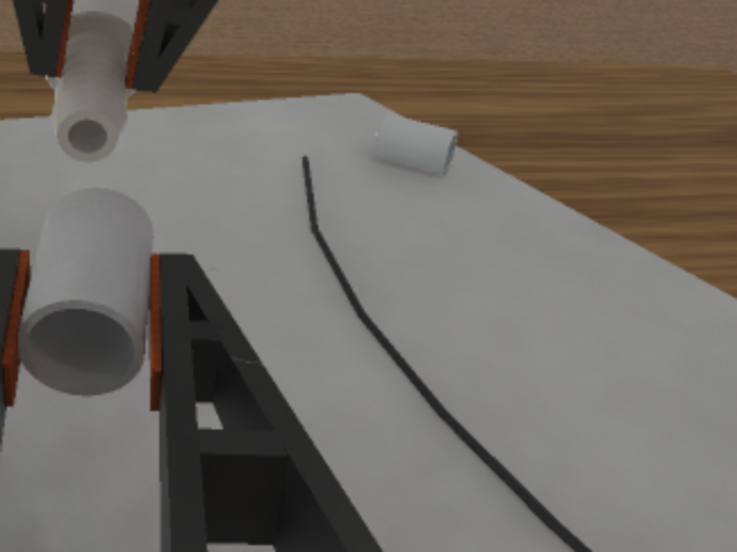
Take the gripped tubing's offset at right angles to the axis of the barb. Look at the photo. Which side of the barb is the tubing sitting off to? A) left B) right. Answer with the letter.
B
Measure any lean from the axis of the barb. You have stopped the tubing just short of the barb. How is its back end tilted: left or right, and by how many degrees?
Left, 3°
